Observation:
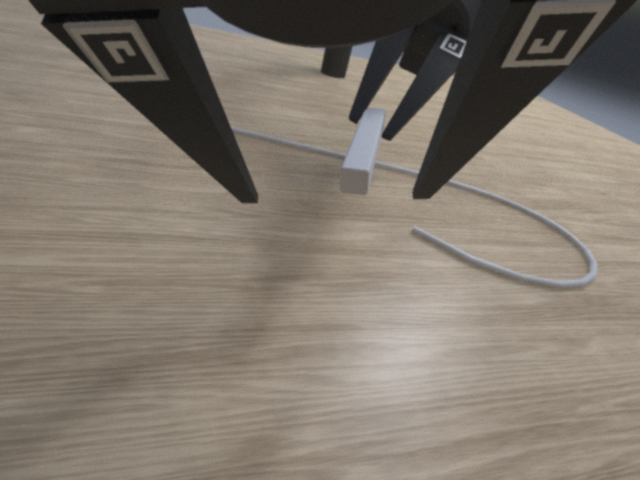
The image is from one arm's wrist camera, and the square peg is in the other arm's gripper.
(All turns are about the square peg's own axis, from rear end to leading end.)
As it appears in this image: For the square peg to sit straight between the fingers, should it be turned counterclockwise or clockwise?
Clockwise
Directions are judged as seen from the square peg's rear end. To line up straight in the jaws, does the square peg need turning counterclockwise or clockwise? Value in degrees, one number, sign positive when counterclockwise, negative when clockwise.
19
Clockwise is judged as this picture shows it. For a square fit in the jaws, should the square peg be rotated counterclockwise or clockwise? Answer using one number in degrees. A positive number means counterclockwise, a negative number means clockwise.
-19
